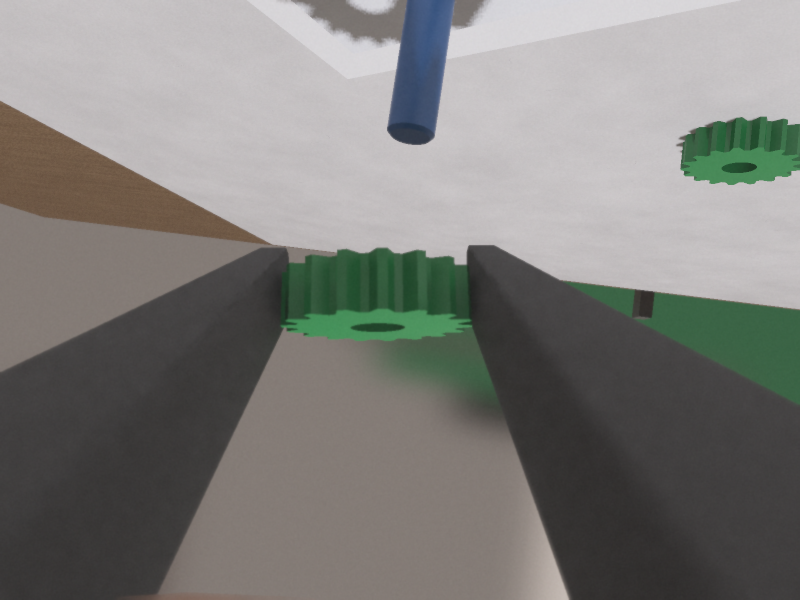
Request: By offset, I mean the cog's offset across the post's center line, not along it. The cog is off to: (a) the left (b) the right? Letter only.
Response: a
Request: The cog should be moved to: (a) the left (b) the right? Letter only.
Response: b
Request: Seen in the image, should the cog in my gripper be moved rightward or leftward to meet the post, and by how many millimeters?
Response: Rightward, 2.9 mm
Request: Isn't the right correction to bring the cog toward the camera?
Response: No
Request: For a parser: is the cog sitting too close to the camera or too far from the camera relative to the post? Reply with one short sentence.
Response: It is too close to the camera.
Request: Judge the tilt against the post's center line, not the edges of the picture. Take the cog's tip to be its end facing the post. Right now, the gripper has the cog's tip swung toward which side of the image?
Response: Left
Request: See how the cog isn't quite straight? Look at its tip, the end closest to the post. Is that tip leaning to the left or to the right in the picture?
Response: Left
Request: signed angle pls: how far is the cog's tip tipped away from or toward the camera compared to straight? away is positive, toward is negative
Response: +8.2°
